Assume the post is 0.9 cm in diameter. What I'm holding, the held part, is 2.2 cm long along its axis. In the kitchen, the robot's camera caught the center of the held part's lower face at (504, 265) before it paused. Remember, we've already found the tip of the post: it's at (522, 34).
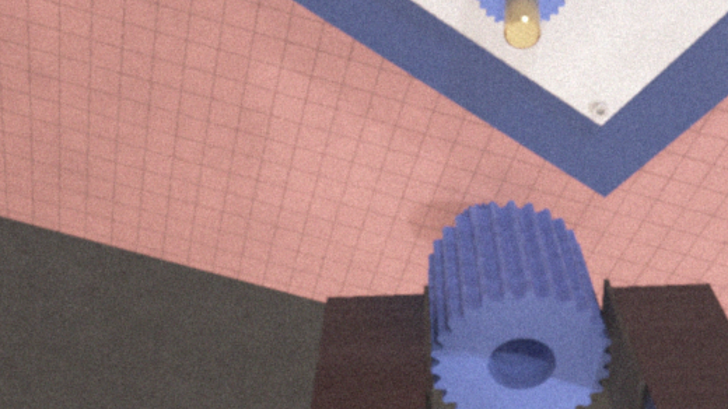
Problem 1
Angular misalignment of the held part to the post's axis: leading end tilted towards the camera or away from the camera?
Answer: away
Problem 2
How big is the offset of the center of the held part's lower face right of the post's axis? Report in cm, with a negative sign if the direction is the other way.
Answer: -0.33
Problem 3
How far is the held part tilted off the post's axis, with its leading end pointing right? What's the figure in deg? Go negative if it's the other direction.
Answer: -7
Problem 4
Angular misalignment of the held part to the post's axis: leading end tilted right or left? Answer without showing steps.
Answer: left
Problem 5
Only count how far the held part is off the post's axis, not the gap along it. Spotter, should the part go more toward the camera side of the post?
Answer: Yes
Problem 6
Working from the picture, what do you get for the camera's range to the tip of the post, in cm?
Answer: 18.6 cm
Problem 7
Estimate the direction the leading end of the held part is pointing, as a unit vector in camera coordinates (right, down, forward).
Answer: [-0.01, -0.41, 0.91]
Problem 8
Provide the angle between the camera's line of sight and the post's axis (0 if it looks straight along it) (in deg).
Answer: 31 deg
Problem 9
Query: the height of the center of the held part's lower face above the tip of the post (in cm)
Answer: 7.07 cm
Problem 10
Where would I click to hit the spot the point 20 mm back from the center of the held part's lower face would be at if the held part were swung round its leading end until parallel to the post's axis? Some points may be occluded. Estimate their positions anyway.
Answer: (502, 369)
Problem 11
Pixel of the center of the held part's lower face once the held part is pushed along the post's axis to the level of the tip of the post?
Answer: (508, 45)
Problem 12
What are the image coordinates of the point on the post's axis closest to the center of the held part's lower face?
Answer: (524, 253)
